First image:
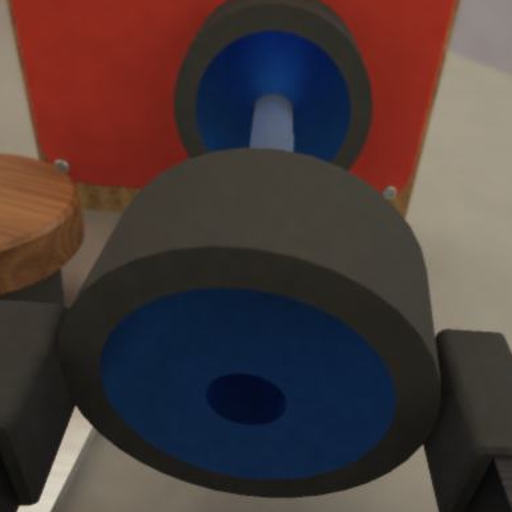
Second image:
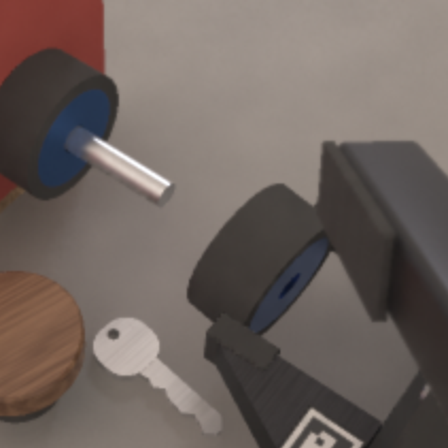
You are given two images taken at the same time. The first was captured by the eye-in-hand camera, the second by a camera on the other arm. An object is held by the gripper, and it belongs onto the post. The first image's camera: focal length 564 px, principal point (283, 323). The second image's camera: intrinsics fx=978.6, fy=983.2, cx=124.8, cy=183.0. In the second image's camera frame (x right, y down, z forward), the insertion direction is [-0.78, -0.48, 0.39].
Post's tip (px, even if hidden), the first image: (269, 190)
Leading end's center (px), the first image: (267, 290)
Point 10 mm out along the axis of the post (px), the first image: (268, 218)
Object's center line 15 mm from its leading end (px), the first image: (252, 367)
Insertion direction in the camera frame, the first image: [0.00, -0.64, 0.77]
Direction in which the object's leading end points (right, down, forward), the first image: [0.11, -0.69, 0.72]
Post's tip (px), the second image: (166, 195)
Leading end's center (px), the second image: (236, 243)
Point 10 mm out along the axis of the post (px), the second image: (193, 211)
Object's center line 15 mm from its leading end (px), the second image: (275, 274)
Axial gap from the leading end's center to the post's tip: 25.5 mm
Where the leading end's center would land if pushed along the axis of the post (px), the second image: (167, 200)
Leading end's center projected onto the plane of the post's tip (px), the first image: (271, 205)

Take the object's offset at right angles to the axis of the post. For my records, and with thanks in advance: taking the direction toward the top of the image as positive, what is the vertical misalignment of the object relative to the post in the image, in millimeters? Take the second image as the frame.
-1.2 mm

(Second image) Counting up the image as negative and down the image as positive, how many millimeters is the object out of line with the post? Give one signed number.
+1.2 mm

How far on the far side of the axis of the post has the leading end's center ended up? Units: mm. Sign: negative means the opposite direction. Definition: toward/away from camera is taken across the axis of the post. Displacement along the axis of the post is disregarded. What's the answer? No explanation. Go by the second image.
+2.8

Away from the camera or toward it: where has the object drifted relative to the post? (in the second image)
Away from it

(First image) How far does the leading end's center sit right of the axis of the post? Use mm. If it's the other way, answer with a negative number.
+0.5

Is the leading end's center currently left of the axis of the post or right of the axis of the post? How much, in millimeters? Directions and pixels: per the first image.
0.5 mm right
